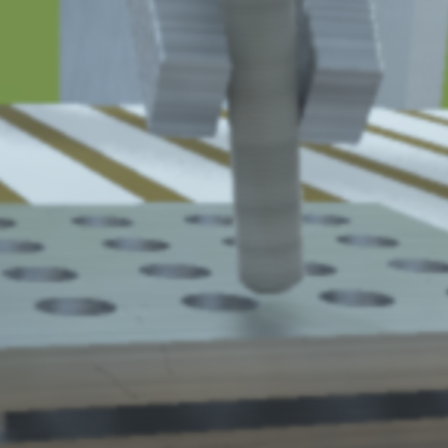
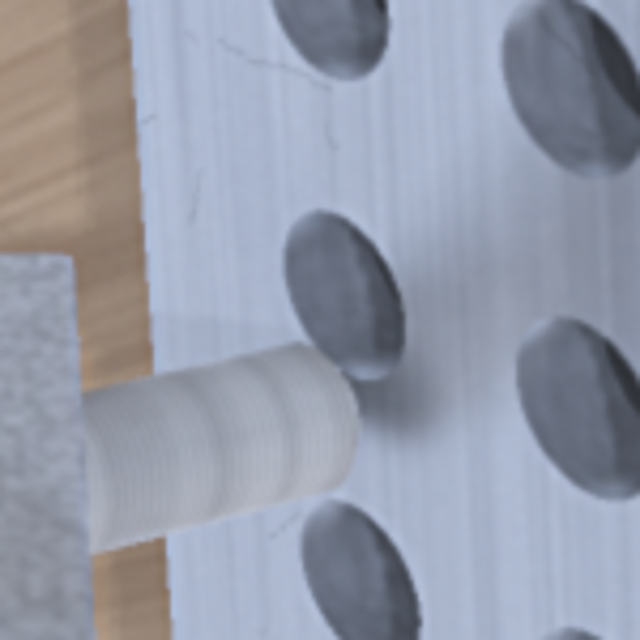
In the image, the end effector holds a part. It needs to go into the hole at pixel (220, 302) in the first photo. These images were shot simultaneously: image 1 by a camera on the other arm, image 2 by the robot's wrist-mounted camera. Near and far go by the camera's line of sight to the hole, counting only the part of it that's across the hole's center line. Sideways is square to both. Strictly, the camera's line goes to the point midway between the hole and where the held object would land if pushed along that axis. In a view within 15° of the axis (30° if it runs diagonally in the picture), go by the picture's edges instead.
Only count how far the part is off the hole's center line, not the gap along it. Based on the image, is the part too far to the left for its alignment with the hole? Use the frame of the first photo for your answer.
No
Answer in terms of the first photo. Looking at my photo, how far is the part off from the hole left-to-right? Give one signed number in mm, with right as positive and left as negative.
+5.5 mm
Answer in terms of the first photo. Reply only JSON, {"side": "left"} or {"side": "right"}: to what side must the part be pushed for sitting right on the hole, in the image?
{"side": "left"}
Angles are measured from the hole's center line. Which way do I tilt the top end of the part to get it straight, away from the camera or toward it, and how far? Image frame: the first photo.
Away from the camera, 7.6 degrees
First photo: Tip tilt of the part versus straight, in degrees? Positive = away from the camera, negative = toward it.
+7.6°
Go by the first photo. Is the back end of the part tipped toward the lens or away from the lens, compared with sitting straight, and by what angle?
Toward the lens, 7.6°
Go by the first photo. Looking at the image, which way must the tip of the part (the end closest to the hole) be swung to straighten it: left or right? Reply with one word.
left
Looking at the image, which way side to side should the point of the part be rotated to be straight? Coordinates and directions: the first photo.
Left
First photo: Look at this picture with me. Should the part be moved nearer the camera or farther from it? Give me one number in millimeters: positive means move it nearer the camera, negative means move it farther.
+2.1 mm
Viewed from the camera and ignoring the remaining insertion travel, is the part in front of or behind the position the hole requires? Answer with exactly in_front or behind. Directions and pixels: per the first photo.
behind
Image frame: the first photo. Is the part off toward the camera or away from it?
away
